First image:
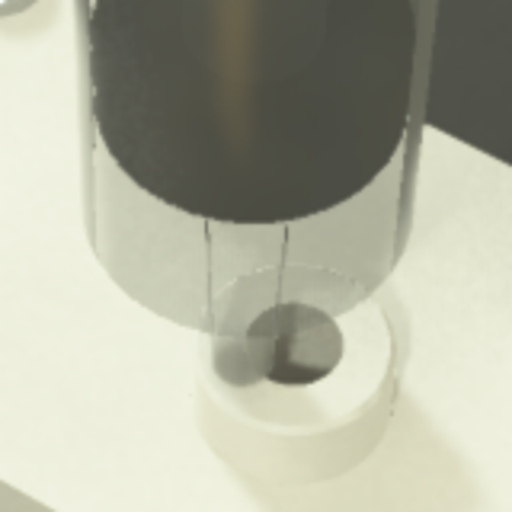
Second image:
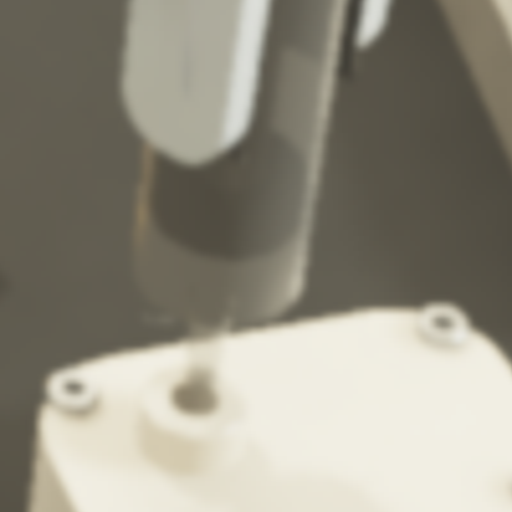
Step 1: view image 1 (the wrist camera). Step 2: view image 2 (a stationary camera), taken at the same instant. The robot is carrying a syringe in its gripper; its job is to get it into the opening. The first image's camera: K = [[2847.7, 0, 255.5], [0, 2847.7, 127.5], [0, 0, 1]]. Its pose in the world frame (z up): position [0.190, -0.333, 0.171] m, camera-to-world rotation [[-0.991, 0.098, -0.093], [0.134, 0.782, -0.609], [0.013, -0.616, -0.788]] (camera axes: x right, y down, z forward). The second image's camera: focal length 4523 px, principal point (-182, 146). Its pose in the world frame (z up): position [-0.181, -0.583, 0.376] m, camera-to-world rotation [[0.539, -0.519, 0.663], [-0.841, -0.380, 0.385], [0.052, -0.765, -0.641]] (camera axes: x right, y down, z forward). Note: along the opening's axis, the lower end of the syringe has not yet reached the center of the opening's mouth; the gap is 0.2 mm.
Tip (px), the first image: (242, 360)
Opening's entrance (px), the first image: (294, 344)
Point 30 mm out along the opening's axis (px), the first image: (307, 34)
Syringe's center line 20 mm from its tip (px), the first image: (248, 164)
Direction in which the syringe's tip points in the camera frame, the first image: [-0.02, 0.62, 0.79]
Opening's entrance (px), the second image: (194, 399)
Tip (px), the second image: (201, 378)
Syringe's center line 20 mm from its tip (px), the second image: (219, 249)
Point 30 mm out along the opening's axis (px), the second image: (222, 201)
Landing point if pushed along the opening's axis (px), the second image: (201, 379)
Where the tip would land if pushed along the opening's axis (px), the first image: (242, 361)
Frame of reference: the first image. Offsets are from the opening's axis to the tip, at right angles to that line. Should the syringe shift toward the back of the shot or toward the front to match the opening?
Toward the back
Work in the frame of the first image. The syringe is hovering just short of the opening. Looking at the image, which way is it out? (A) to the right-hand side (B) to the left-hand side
B
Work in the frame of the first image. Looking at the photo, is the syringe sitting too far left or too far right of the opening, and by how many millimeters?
Too far left, 3.2 mm
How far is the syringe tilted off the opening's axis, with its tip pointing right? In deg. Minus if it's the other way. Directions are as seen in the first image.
-0.6
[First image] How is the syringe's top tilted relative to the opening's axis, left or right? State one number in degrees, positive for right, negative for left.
0.6
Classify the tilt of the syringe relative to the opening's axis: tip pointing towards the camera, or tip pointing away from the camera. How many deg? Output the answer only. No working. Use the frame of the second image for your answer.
0.5° away
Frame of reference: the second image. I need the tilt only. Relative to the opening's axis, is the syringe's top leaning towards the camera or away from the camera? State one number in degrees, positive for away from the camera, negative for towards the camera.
-0.5
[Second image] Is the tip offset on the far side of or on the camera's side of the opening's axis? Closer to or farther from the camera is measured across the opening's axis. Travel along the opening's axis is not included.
Far side
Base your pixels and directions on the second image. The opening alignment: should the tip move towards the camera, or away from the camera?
Towards
